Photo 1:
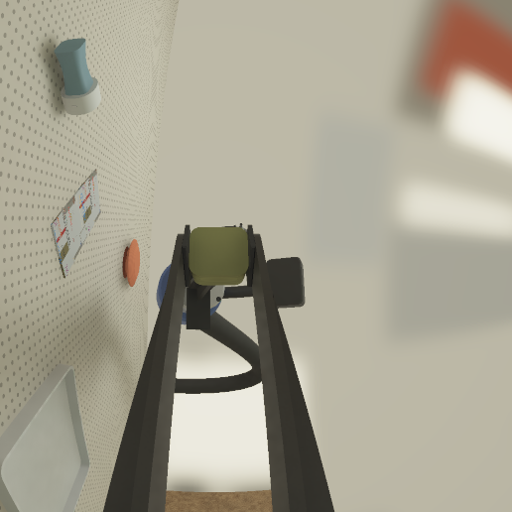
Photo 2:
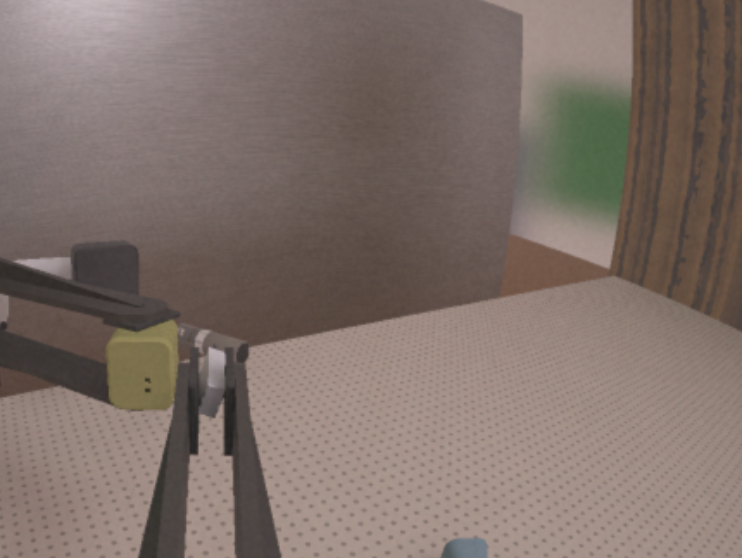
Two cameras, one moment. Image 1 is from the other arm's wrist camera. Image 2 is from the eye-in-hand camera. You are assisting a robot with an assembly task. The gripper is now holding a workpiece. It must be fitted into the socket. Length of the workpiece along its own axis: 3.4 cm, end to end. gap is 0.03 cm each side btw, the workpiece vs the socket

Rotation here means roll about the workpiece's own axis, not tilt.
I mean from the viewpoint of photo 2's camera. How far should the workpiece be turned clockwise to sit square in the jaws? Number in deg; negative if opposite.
-19
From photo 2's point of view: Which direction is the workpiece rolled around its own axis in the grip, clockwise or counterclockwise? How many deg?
19° clockwise
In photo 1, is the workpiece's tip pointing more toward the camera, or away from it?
Toward
